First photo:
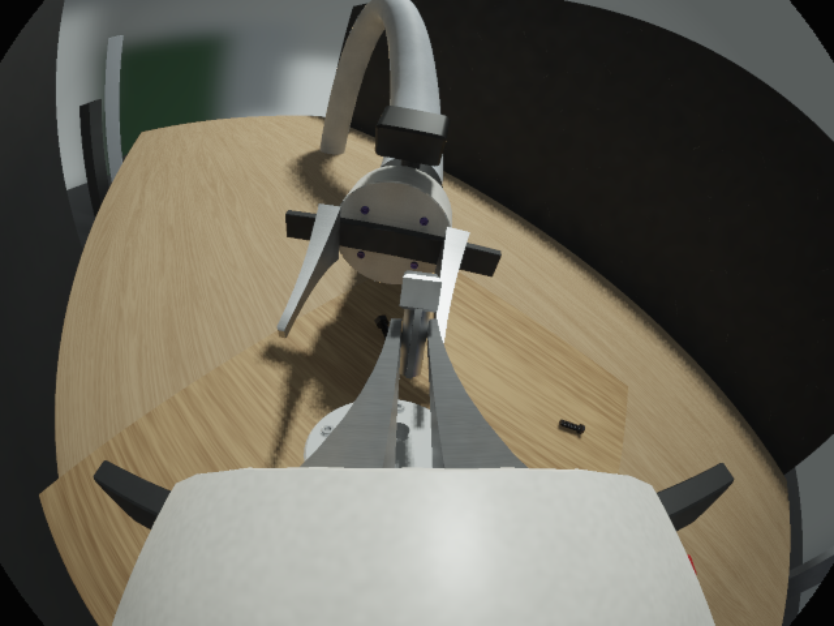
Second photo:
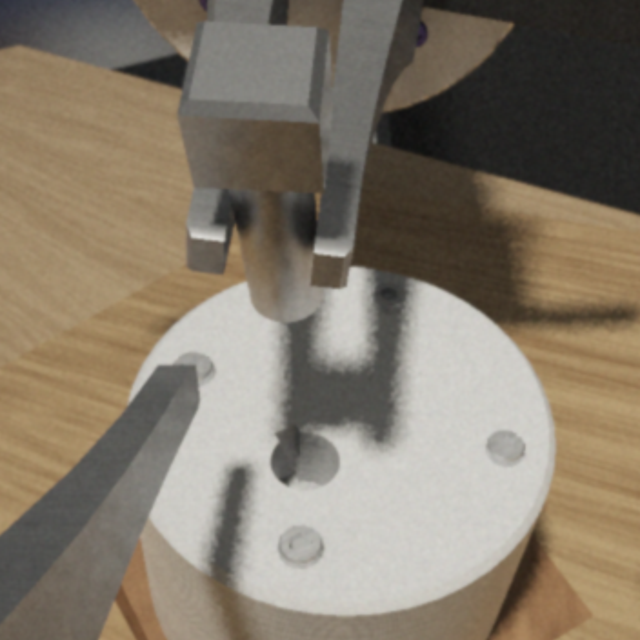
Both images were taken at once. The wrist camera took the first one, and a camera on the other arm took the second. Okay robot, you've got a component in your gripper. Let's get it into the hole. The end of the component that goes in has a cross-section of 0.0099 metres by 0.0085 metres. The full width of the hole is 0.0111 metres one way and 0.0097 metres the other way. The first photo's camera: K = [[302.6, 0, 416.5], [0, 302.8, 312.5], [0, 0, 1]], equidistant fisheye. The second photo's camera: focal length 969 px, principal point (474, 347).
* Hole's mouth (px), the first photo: (398, 430)
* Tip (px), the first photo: (409, 371)
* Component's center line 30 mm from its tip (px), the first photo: (420, 286)
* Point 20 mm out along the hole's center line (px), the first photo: (398, 392)
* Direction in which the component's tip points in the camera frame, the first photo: [-0.13, 0.96, 0.24]
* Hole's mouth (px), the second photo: (305, 460)
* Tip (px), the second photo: (286, 292)
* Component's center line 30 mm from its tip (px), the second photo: (260, 98)
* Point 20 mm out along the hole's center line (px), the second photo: (310, 370)
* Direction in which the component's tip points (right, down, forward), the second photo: [-0.08, 0.54, 0.84]
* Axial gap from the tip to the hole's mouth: 31.2 mm
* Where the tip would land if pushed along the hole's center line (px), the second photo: (282, 445)
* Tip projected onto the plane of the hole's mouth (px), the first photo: (406, 434)
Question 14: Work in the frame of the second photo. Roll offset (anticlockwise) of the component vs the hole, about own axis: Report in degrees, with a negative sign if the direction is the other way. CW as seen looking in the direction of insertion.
-33
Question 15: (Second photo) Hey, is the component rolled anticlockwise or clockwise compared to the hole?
Clockwise
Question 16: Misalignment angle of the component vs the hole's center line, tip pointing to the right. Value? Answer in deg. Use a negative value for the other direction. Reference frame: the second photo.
5
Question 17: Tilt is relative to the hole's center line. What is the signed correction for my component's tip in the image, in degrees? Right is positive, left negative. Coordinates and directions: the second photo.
-5°
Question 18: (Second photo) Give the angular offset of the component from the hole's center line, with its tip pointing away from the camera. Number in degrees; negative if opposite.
8
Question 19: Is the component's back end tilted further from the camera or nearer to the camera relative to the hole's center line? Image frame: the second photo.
Nearer
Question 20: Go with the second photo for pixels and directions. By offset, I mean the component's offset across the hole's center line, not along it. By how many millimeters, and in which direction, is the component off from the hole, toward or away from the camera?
2.5 mm away from the camera
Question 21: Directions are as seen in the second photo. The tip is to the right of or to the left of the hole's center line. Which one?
Left
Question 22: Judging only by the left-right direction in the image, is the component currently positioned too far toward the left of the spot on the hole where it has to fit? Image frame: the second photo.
Yes
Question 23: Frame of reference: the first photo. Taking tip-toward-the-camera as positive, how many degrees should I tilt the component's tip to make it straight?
-8 degrees
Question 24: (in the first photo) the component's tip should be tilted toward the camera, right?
no
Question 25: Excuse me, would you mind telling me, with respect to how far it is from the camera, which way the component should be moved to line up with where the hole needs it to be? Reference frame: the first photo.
Farther from the camera
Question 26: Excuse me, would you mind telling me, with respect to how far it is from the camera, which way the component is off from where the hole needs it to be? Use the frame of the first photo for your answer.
Too near the camera
